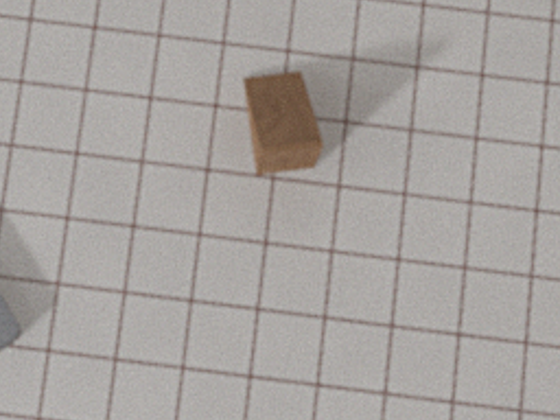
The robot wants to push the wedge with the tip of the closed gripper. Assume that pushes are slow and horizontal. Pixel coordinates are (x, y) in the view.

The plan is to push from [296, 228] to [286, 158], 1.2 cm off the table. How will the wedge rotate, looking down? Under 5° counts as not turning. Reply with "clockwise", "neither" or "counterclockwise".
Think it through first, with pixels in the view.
In the view, it goes mostly up.
The center of mass is at [282, 129].
The push's line passes through the center of mass.
Pushing up, through the center of mass, slides it with almost no turn.
Answer: neither
